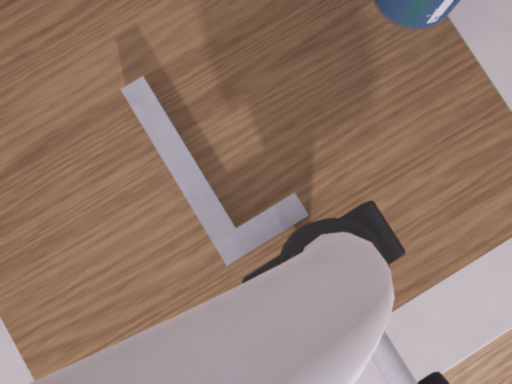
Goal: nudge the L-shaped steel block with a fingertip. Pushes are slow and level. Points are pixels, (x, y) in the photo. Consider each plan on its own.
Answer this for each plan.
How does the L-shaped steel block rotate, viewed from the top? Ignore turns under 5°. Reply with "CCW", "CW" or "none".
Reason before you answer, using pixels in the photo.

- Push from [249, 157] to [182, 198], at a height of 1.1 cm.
Center of mass: [207, 183]
The line of the push goes through the center of mass.
That leaves almost no lever to turn it.
Answer: none

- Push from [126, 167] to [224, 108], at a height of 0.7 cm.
Center of mass: [207, 183]
Looking along the push, its line passes 4.7 cm left of the center of mass.
Pushing on the left turns it clockwise.
Answer: CW

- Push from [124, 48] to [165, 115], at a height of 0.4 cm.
Center of mass: [207, 183]
Looking along the push, its line passes 0.1 cm right of the center of mass.
That leaves almost no lever to turn it.
Answer: none

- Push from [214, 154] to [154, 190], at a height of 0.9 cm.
Center of mass: [207, 183]
Looking along the push, its line passes 1.8 cm right of the center of mass.
Pushing on the right turns it counterclockwise.
Answer: CCW

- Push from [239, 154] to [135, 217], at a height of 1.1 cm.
Center of mass: [207, 183]
Looking along the push, its line passes 0.7 cm right of the center of mass.
Pushing on the right turns it counterclockwise.
Answer: CCW

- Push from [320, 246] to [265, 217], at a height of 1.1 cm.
Center of mass: [207, 183]
Looking along the push, its line passes 0.1 cm left of the center of mass.
That leaves almost no lever to turn it.
Answer: none
